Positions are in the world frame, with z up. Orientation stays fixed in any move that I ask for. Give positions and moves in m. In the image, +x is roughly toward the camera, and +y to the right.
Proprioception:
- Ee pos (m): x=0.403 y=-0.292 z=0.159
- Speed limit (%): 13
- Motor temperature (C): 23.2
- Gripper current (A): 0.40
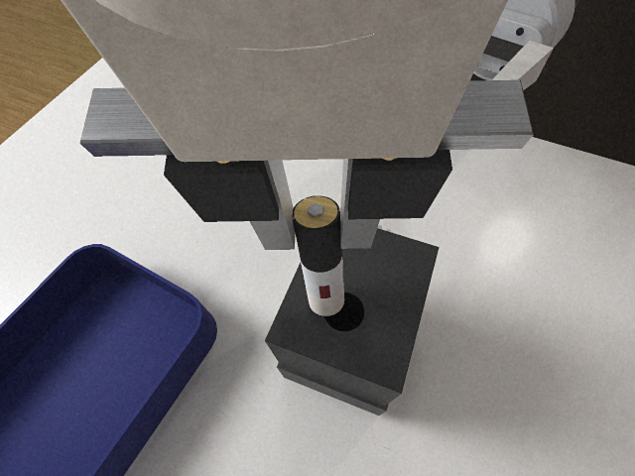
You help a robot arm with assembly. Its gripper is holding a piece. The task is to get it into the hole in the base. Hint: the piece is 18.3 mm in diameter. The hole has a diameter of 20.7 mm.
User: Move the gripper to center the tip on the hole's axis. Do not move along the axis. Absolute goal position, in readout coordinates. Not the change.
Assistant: x=0.409 y=-0.283 z=0.159
